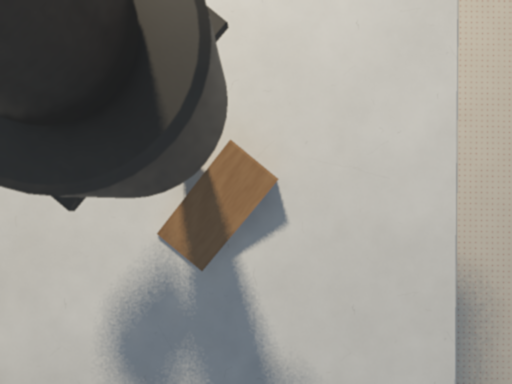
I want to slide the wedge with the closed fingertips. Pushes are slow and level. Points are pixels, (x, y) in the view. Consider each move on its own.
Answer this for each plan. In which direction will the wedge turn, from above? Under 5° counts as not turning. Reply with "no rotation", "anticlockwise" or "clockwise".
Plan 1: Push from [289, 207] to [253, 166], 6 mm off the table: anticlockwise
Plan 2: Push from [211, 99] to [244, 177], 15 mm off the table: clockwise
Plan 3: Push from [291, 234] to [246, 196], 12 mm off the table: anticlockwise
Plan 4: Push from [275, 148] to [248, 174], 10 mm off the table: no rotation
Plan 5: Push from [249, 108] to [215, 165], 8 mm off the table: anticlockwise
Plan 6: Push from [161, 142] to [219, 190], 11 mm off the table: no rotation
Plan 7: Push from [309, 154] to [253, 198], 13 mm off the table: clockwise
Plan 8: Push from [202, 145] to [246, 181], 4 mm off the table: clockwise
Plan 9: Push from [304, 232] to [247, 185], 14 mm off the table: anticlockwise
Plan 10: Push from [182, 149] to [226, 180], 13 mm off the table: clockwise
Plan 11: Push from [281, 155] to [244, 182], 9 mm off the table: no rotation
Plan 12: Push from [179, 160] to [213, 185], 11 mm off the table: no rotation
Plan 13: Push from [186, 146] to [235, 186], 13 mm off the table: clockwise
